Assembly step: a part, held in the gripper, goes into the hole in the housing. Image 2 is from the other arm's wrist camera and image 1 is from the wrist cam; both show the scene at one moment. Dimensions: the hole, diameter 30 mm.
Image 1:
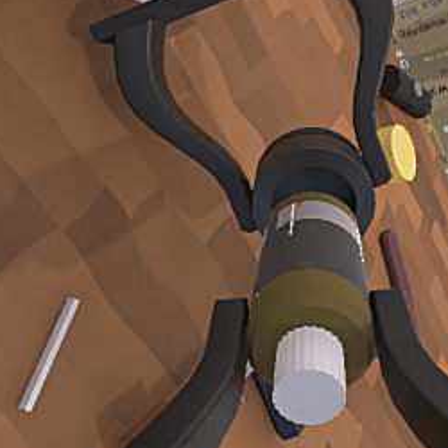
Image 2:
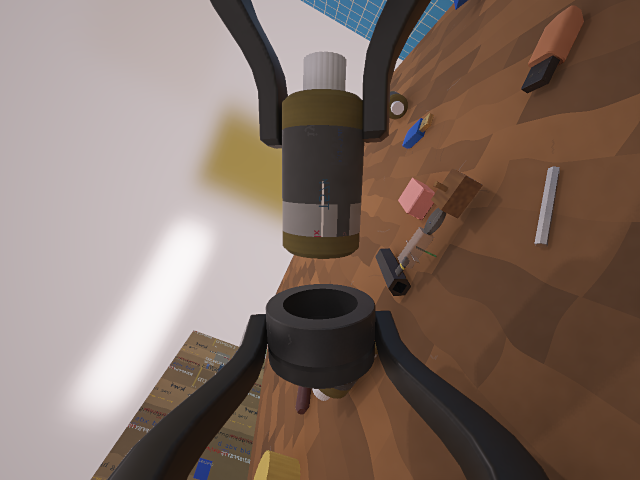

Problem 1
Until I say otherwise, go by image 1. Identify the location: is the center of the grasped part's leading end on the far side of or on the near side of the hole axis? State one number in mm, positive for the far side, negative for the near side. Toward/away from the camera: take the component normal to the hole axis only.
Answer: -3

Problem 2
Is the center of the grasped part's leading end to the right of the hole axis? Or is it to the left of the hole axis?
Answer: left

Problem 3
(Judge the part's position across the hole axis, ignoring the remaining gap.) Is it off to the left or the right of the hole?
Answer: left

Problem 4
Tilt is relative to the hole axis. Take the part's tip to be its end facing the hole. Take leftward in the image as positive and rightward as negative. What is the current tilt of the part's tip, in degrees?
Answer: -3°

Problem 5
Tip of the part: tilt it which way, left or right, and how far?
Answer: 3° to the left

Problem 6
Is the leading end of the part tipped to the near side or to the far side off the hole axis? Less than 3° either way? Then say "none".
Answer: none

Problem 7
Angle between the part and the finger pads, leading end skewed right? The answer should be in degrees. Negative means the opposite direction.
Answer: +3
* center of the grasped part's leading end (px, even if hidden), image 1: (311, 231)
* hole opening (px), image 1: (313, 206)
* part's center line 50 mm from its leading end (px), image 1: (310, 344)
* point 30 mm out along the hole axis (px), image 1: (318, 251)
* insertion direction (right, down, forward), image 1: [-0.03, -0.37, 0.93]
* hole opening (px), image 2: (320, 302)
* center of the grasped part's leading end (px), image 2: (320, 250)
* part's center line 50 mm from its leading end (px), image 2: (323, 108)
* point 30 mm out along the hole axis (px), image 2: (318, 228)
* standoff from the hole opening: 22 mm
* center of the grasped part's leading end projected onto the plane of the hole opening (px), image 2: (322, 305)
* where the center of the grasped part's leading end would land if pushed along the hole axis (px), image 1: (309, 199)

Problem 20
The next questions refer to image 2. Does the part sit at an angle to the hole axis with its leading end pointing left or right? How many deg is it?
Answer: left, 3°

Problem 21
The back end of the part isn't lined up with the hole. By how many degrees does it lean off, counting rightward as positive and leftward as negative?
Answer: +3°
